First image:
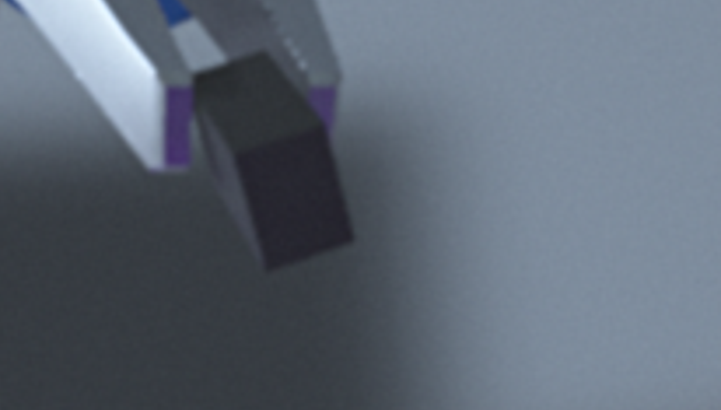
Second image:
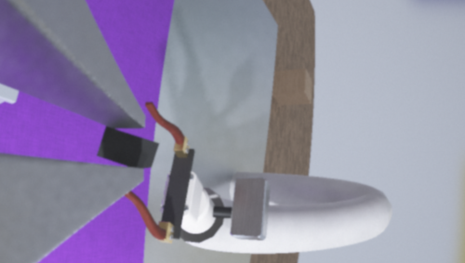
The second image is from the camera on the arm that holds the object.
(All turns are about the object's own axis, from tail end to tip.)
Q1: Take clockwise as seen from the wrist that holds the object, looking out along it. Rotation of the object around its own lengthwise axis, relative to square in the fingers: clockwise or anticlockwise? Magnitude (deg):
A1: clockwise, 17°
